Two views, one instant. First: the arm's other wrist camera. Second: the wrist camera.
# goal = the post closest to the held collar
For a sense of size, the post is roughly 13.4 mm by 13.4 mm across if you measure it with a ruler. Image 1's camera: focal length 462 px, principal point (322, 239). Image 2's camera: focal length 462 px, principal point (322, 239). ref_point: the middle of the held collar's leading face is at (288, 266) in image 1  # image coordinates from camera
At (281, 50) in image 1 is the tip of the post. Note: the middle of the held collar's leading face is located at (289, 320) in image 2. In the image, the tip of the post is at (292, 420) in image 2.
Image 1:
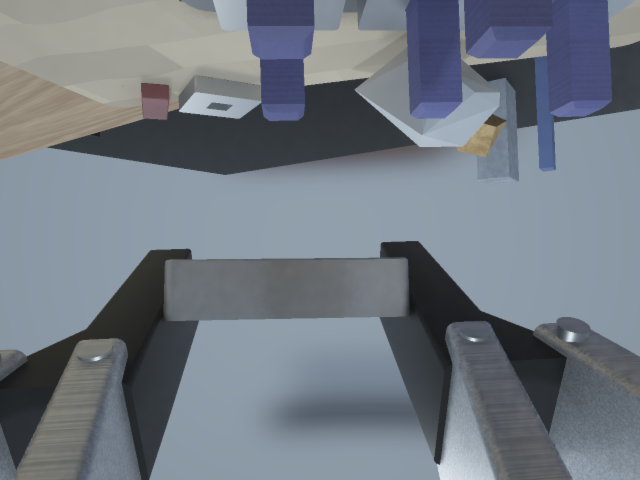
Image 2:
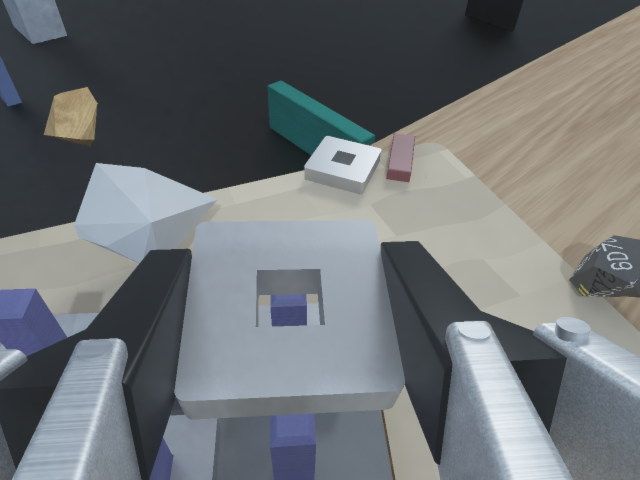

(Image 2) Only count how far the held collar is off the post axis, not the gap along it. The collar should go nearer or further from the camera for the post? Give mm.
Nearer, 3 mm.
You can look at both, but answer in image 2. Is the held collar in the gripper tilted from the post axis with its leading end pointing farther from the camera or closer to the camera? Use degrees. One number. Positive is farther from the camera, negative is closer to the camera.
6
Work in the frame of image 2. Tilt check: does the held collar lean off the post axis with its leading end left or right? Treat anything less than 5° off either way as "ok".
ok
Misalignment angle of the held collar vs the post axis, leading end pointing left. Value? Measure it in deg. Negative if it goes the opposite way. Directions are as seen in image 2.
2
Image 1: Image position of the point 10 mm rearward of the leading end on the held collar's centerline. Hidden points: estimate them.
(288, 312)
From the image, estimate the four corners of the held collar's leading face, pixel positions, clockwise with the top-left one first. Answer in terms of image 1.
(161, 259), (410, 257), (368, 270), (206, 272)
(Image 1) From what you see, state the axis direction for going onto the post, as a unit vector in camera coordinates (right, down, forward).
[-0.03, -1.00, 0.02]
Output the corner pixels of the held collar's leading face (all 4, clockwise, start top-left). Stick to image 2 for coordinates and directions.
(202, 248), (368, 245), (396, 409), (182, 420)
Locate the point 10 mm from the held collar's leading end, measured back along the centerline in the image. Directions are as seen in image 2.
(289, 297)
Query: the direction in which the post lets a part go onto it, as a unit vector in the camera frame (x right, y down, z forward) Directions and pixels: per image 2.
[-0.03, 0.71, 0.71]
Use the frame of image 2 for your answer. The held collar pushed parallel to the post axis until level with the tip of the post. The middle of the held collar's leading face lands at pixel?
(292, 410)
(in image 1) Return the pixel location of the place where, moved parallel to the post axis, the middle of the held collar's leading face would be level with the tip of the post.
(281, 56)
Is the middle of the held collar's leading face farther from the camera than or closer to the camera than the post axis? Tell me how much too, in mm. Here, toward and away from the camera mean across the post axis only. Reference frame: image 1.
Farther, 3 mm
